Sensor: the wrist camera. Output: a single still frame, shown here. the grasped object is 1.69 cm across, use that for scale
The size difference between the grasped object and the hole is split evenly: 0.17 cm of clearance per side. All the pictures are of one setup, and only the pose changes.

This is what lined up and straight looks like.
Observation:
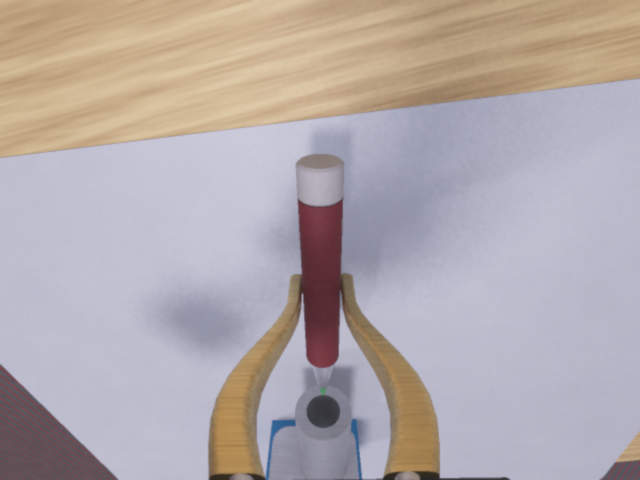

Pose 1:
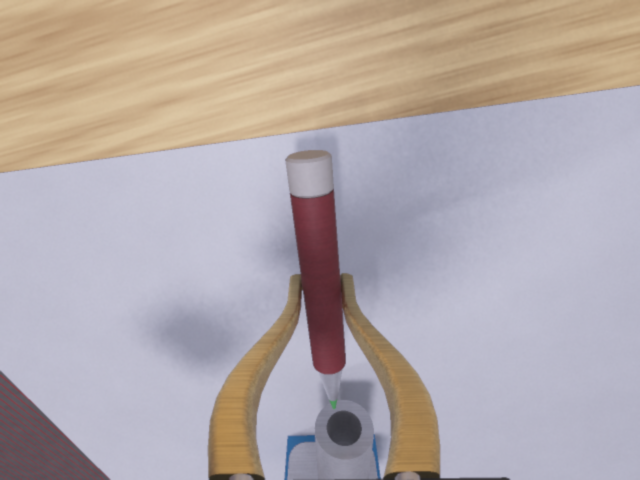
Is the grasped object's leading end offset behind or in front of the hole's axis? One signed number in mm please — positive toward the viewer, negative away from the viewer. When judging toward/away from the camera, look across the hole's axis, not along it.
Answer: 0.4
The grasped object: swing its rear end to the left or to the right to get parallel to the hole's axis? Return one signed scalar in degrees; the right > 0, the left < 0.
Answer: 4
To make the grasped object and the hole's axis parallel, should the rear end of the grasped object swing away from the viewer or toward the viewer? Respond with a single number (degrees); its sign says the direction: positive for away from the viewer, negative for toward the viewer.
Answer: -5
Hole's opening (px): [344, 427]

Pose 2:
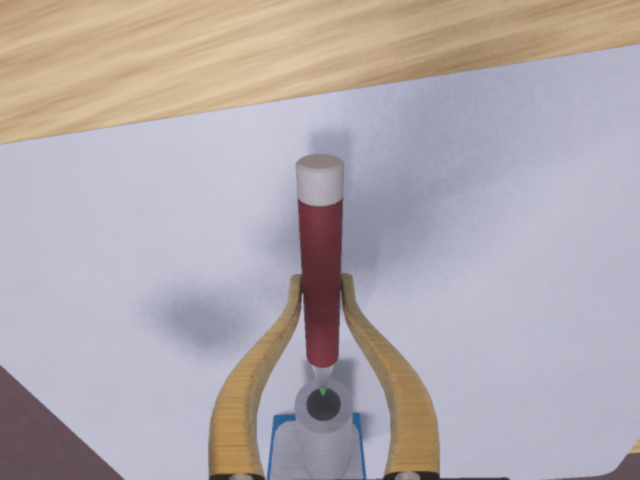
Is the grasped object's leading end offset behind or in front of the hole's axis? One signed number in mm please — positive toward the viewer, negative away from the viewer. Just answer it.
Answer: -0.7
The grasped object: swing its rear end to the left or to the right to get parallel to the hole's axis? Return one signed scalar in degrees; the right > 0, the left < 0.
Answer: -2
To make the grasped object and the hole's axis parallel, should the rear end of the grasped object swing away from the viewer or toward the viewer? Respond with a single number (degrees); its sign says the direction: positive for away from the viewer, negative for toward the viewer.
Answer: 0
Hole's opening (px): [323, 403]

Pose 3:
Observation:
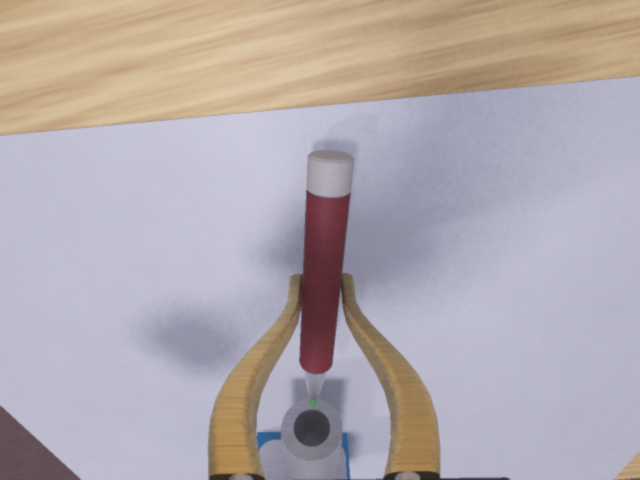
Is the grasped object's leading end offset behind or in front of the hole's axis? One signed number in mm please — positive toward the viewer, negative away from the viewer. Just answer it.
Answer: -5.0
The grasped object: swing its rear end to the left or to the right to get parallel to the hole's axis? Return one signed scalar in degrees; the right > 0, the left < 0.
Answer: -2
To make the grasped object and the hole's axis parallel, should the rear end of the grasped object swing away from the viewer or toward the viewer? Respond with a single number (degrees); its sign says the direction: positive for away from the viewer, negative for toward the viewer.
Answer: -6
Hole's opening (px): [311, 427]

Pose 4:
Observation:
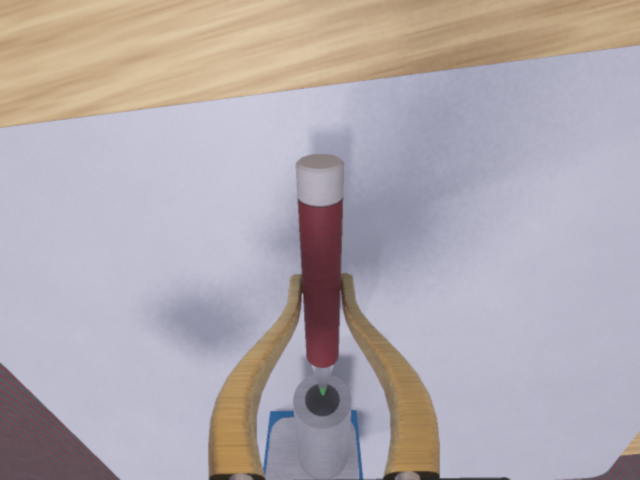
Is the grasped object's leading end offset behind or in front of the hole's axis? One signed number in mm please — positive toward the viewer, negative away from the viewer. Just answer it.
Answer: 0.3
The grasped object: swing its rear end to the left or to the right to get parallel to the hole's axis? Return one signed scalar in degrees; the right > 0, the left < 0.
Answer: 0
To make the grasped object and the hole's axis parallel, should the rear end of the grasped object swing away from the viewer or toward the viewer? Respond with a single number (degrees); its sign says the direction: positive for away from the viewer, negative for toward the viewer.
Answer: 0
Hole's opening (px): [322, 399]

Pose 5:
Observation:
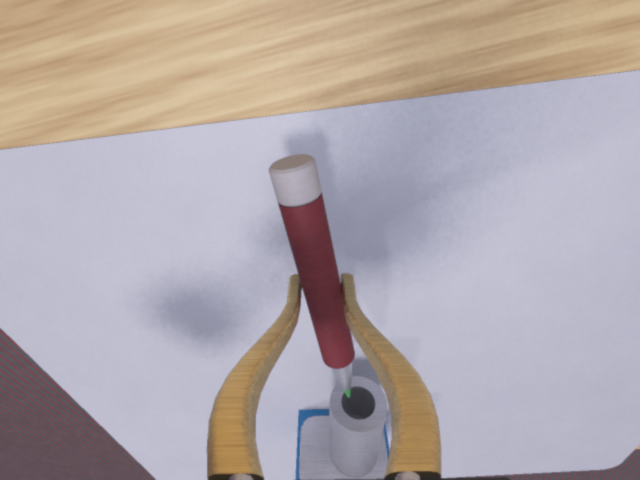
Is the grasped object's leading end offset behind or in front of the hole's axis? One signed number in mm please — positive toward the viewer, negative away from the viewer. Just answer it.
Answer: 4.9
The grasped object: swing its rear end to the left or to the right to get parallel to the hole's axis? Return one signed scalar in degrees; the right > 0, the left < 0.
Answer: 11
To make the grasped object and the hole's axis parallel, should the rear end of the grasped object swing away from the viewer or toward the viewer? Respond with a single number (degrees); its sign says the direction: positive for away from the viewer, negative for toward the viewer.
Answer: -2
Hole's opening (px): [358, 402]

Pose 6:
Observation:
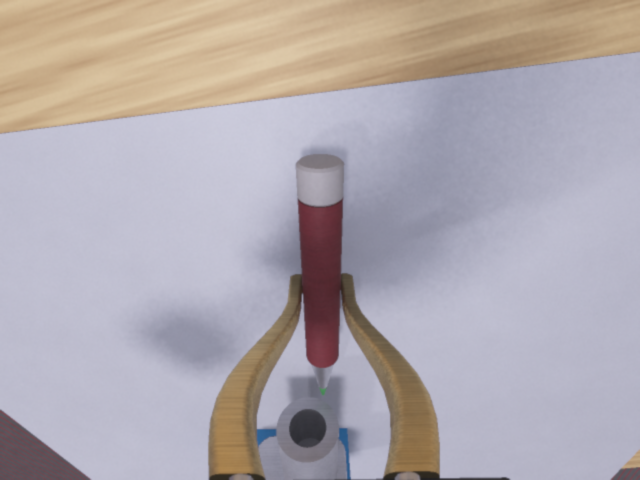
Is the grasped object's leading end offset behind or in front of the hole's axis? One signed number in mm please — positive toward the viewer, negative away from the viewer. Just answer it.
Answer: -15.3
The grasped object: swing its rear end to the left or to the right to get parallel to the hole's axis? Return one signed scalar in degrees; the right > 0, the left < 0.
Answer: 0
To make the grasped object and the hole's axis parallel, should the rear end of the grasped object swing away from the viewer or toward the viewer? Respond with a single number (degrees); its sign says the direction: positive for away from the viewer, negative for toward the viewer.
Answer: -2
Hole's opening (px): [307, 427]

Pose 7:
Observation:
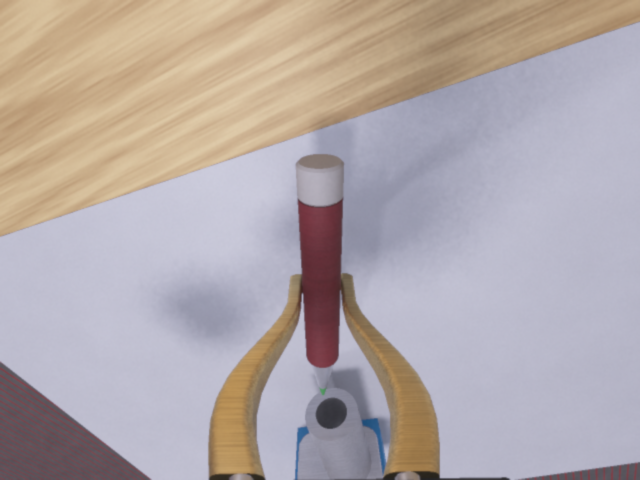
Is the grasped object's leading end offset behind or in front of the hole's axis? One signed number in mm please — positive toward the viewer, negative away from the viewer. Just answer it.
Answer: 5.8
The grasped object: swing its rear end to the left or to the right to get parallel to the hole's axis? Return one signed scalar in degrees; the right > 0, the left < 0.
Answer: -11
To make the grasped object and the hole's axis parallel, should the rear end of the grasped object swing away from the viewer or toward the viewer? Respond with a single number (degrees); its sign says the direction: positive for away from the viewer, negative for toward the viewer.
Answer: 5
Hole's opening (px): [331, 412]
